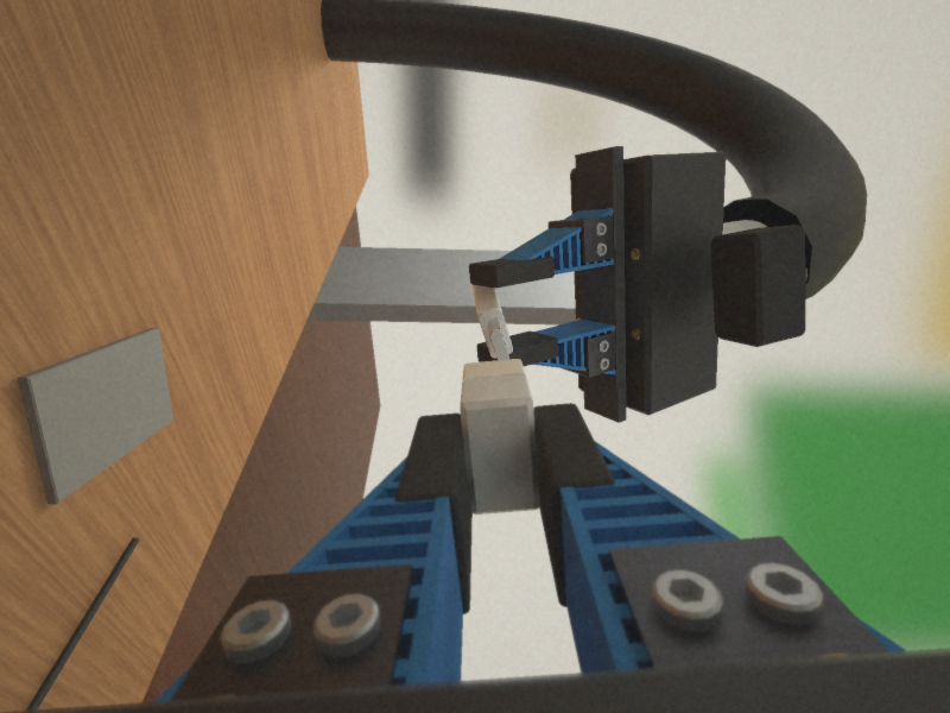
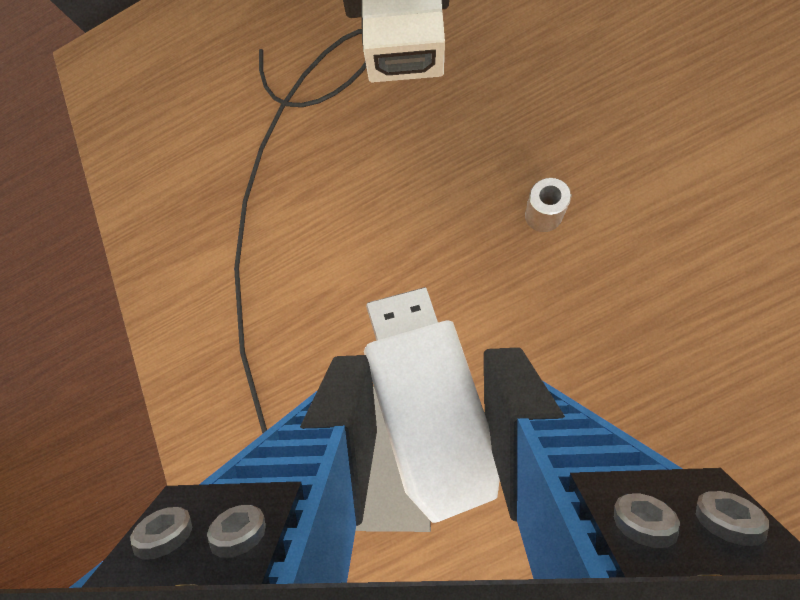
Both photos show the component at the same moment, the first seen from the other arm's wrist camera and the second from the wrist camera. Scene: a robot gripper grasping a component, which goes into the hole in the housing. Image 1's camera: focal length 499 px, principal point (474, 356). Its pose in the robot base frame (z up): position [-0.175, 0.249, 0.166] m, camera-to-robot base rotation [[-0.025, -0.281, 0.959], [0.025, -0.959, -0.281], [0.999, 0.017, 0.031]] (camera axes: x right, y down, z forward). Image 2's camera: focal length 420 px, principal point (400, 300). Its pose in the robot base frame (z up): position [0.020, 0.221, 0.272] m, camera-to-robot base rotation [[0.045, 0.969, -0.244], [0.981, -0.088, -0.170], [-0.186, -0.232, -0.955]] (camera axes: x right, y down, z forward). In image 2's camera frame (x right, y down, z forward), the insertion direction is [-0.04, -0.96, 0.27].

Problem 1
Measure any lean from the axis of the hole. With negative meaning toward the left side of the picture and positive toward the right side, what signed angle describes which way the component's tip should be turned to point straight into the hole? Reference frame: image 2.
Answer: +15°
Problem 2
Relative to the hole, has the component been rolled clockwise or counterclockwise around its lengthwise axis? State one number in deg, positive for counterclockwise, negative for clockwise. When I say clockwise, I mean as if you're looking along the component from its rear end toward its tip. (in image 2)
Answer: -12
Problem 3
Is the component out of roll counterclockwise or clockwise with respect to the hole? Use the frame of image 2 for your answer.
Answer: Clockwise
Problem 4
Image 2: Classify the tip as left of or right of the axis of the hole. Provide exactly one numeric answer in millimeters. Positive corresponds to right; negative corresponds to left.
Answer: -5
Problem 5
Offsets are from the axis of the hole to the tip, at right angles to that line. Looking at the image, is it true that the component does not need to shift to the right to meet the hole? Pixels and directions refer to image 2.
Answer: No
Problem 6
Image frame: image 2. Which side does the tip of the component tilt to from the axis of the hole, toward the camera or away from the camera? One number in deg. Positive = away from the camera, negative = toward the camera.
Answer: -4
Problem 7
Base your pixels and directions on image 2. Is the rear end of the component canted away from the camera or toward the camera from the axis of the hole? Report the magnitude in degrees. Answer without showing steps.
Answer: 4 deg away
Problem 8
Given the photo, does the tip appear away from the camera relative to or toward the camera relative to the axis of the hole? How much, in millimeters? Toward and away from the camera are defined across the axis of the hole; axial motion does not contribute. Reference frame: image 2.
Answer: 3 mm toward
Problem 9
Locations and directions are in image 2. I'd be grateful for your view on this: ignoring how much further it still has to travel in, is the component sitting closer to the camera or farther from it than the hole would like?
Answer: closer
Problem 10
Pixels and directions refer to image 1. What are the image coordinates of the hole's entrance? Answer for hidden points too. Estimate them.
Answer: (496, 408)
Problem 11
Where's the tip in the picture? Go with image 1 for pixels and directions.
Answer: (499, 346)
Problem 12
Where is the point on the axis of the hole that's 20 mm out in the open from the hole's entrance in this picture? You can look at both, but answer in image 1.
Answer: (494, 378)
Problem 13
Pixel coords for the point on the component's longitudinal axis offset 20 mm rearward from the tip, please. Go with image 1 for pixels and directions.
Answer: (492, 321)
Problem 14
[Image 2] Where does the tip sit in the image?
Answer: (395, 297)
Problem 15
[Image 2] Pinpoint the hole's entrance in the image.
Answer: (405, 63)
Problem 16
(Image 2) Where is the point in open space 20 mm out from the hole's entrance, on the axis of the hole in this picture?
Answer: (408, 123)
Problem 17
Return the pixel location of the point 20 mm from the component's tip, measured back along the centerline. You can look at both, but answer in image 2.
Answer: (422, 382)
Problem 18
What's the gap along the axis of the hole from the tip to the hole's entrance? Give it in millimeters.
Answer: 69 mm
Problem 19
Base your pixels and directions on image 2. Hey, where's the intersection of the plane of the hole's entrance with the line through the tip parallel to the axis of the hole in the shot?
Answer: (386, 56)
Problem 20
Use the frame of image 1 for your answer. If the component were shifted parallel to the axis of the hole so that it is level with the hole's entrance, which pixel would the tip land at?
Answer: (511, 427)
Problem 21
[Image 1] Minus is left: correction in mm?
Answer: -3 mm
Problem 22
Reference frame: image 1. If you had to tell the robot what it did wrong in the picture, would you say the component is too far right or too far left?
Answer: I'd say it's too far right.
